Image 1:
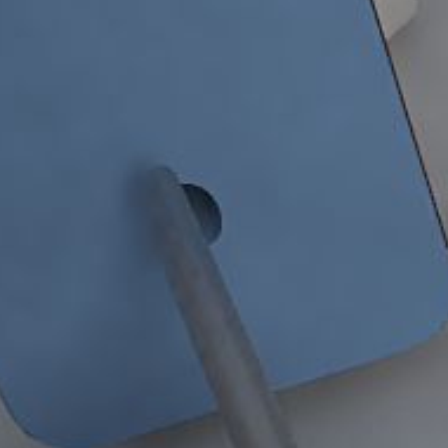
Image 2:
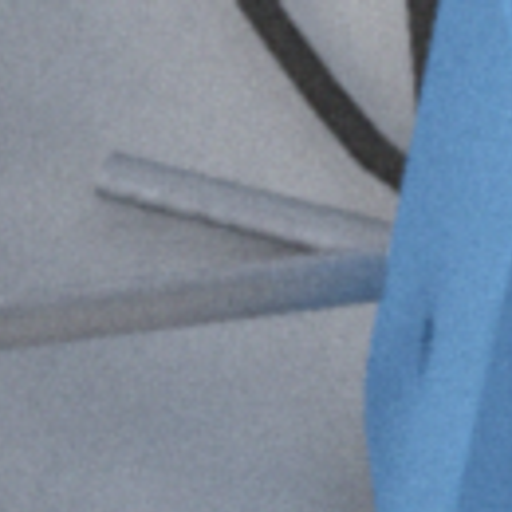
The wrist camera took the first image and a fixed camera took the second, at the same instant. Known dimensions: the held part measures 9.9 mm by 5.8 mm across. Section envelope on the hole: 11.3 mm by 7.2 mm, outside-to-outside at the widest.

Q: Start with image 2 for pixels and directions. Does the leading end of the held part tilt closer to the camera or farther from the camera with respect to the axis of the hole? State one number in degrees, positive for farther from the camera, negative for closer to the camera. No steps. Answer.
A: 6
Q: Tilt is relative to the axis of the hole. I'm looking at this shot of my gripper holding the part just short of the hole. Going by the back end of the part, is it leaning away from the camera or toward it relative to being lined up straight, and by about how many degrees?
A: Toward the camera, 6°
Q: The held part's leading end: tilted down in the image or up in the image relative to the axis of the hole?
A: Up
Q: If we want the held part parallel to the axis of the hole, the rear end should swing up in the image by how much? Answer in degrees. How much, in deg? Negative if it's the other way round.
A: 10
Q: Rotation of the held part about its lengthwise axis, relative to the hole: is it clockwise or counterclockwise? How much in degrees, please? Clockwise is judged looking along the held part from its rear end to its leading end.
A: 15 degrees clockwise
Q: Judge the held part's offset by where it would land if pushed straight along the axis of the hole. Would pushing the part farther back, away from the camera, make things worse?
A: No
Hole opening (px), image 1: [194, 215]
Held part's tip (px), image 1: [159, 196]
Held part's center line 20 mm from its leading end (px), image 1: [202, 297]
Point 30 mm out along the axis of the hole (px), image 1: [210, 370]
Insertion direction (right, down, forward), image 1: [-0.16, -0.51, 0.84]
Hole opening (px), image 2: [425, 347]
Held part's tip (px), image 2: [379, 273]
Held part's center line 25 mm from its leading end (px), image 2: [196, 297]
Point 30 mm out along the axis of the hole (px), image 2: [203, 335]
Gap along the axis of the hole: 8 mm
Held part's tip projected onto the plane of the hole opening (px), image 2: [438, 276]
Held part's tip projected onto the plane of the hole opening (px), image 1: [157, 160]
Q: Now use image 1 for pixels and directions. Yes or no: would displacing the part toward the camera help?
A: No
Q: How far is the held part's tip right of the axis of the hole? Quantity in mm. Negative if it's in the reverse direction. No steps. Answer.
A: -4
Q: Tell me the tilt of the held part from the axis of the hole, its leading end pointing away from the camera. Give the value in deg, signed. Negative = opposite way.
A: -2
